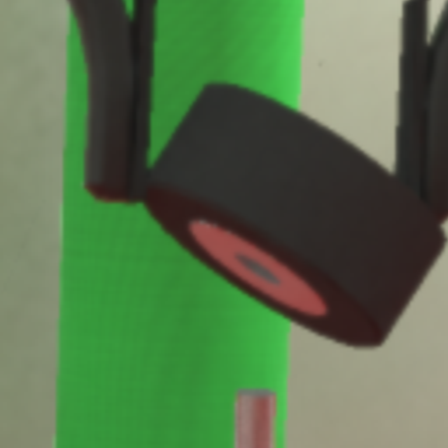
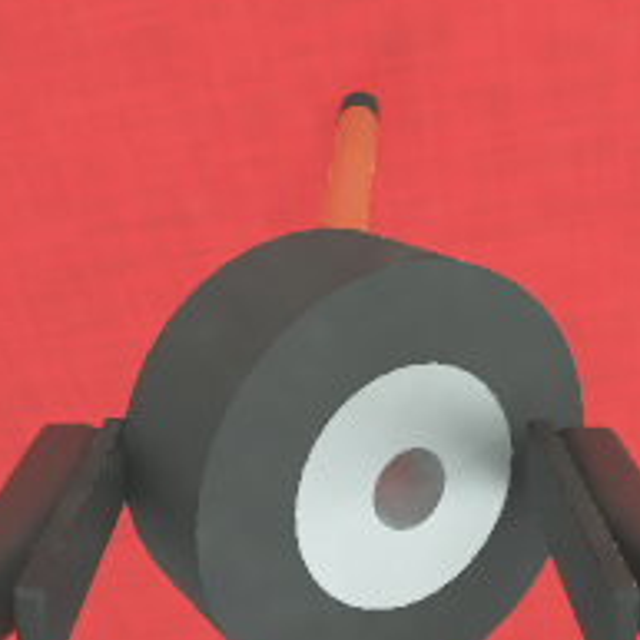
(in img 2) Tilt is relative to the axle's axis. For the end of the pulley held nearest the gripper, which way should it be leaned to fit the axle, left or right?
left

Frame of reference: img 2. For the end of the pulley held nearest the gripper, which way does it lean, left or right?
right

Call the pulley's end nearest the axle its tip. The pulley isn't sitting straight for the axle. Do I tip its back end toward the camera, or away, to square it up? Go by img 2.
Away

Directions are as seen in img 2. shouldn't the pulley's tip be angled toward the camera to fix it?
yes

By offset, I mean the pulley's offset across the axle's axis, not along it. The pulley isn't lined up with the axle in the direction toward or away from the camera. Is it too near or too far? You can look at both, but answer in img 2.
Too near

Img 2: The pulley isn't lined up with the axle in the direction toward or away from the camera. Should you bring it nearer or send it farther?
Farther
